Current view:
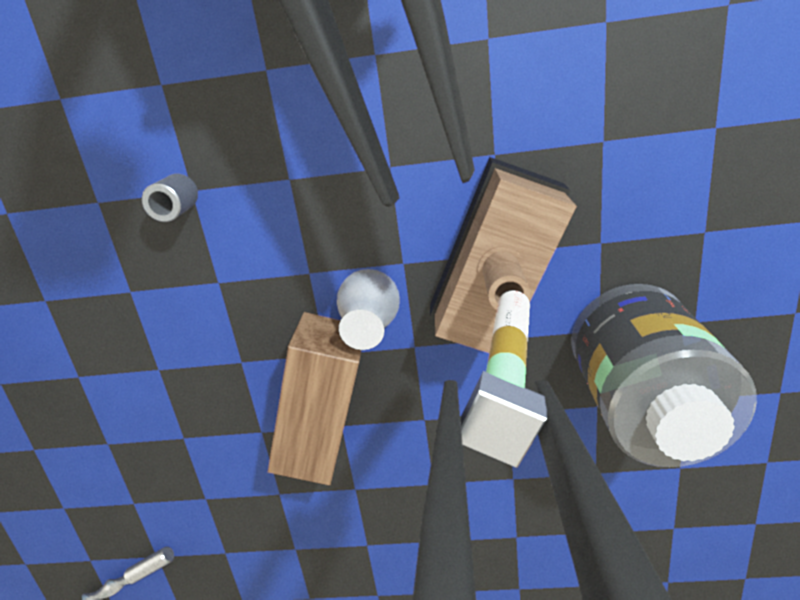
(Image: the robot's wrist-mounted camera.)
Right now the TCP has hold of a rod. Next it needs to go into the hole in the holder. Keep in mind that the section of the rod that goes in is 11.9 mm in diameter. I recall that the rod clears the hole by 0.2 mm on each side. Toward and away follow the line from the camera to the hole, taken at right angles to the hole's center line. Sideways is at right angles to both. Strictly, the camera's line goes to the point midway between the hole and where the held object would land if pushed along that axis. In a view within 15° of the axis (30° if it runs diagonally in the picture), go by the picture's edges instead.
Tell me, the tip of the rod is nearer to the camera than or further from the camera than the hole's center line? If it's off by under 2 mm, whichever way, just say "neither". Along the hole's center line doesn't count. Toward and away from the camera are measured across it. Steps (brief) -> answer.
Leading end at (513, 305), hole at (509, 294)
Gap along the axis ≈ 18.0 mm
Pushed straight in, it lands at (507, 286)
Its miss has a component of 8.4 px nearer to the camera
Scale that way ≈ 2.17 px/mm
Offset = 8.4 / 2.17 = 3.9 mm
Final answer: Nearer
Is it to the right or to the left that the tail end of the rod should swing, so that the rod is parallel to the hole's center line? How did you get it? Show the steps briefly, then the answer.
Leading end at (513, 305)
50 mm back along its center line: (505, 374)
If it were straight, that would be at (536, 375)
The difference has a component of 29.3 px to the left
At about 3.32 px/mm, that's 29.3 / 3.32 = 8.8 mm
Its tail end leans asin(8.8 / 50) = 10° that way, so its leading end points to the right
Final answer: Right
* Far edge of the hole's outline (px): (513, 307)
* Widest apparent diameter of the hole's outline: 30 px
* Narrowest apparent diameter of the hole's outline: 26 px
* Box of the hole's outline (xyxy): [494, 281, 524, 307]
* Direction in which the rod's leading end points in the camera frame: [0.23, -0.42, 0.88]
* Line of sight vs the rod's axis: 25°
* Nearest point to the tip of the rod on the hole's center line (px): (515, 313)
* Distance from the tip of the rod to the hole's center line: 3.9 mm
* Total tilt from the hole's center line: 11°
